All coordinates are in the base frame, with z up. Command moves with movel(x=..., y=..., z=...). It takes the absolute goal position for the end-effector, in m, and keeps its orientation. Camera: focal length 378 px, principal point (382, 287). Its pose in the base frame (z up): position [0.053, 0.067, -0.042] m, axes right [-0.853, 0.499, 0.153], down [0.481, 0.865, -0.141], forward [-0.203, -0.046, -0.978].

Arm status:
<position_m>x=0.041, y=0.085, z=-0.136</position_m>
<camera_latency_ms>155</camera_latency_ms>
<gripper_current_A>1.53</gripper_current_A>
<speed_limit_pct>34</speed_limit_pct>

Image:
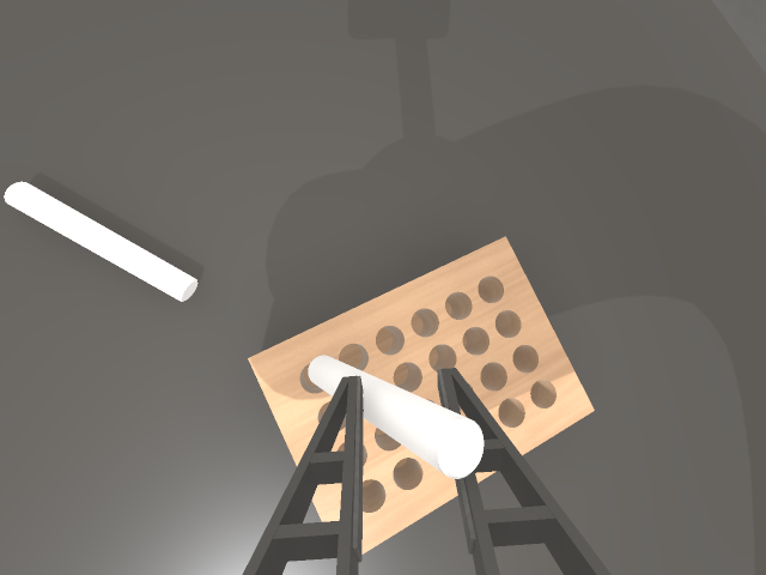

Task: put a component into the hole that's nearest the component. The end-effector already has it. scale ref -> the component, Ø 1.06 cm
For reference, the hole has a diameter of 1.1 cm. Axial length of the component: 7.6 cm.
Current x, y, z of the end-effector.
x=0.041, y=0.085, z=-0.136
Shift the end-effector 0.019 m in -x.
movel(x=0.022, y=0.085, z=-0.136)
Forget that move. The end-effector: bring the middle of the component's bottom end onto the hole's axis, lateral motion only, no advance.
movel(x=0.044, y=0.086, z=-0.136)
